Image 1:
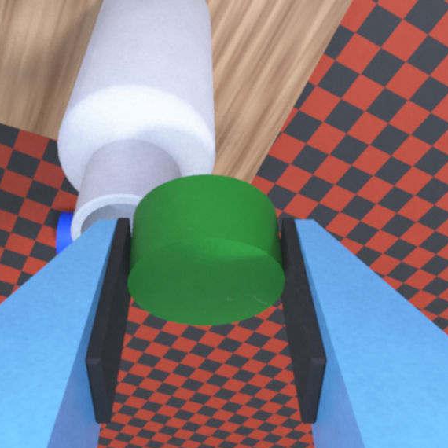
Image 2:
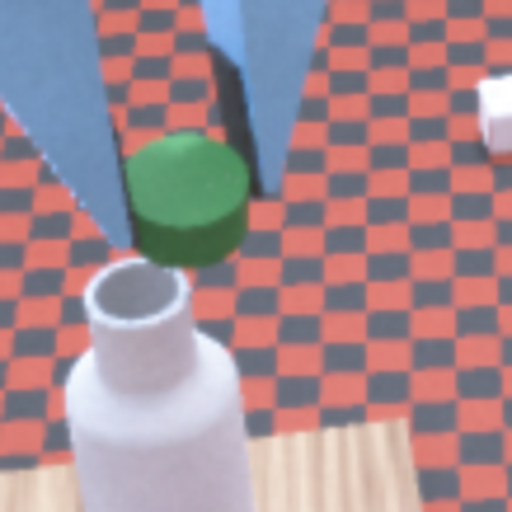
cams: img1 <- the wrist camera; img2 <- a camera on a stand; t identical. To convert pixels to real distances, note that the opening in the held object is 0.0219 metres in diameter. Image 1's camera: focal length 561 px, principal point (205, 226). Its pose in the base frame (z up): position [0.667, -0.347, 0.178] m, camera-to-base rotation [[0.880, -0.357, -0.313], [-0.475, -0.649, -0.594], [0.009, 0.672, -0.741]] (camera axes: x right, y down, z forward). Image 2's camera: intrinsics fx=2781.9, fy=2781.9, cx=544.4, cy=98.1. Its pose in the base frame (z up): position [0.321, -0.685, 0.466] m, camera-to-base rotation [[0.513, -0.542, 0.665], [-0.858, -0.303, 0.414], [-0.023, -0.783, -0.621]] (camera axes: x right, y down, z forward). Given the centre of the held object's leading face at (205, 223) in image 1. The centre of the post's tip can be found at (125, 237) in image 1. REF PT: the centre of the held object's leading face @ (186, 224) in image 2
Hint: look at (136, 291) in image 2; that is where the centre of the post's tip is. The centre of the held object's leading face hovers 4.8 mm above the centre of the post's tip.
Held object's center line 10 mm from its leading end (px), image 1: (206, 271)
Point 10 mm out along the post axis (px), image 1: (119, 277)
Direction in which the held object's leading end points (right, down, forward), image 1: [-0.02, -0.77, 0.63]
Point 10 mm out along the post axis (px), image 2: (130, 252)
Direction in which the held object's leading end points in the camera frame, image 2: [-0.06, 0.70, 0.71]
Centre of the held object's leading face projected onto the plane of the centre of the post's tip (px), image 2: (189, 242)
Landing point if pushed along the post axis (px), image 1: (204, 205)

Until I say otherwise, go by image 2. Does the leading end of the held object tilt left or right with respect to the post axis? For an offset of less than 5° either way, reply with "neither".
neither

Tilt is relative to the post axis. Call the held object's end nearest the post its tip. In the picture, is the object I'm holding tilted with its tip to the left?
Yes

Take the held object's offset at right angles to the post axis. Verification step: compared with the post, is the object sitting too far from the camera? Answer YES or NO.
YES

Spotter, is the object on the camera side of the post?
No

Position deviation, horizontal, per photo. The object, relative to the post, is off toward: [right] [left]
Right

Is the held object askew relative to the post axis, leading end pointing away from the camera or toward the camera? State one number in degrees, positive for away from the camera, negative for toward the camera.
8

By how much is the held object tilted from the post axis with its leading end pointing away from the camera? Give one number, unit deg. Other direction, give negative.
8
